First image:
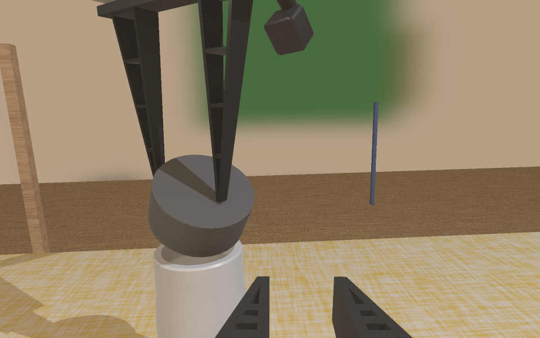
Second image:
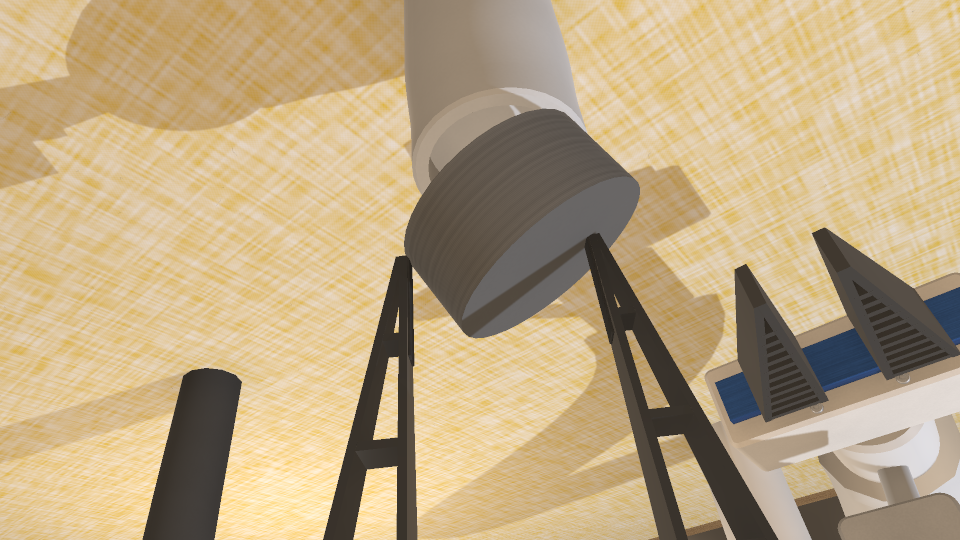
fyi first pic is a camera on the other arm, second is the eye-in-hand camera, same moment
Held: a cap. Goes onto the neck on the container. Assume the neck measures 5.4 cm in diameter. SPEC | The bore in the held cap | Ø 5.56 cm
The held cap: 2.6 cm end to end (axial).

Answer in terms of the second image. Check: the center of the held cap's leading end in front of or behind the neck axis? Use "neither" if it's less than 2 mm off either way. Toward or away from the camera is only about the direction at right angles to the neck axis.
In front
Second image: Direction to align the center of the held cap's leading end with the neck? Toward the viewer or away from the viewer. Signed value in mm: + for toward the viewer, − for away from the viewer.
-5.5
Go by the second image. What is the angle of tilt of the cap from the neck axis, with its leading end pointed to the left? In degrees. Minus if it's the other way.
30
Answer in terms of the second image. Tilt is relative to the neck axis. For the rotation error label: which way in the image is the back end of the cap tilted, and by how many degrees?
Right, 30°
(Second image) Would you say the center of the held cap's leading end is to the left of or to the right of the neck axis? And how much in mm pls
3.8 mm left
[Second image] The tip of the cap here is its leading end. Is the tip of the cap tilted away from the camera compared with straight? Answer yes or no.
no
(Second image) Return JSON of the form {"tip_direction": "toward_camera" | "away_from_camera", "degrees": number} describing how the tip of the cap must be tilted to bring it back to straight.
{"tip_direction": "away_from_camera", "degrees": 16}
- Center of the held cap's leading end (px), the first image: (197, 217)
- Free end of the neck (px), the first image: (198, 247)
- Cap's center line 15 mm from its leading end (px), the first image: (202, 200)
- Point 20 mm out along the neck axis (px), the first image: (196, 216)
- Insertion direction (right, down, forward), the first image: [0.02, 0.98, 0.20]
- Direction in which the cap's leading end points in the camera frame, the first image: [-0.30, 0.74, 0.61]
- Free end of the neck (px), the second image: (501, 167)
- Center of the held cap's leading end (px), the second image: (493, 196)
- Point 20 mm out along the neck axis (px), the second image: (509, 214)
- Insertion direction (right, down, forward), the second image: [-0.08, -0.78, 0.62]
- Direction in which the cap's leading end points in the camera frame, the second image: [-0.59, -0.72, 0.37]
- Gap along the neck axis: 17.5 mm
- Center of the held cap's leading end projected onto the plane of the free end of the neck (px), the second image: (487, 155)
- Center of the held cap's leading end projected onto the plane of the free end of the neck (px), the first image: (199, 243)
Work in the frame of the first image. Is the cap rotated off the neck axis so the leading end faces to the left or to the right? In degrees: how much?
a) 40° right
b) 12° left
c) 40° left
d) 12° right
b
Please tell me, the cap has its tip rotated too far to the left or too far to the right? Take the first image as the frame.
Too far to the left.
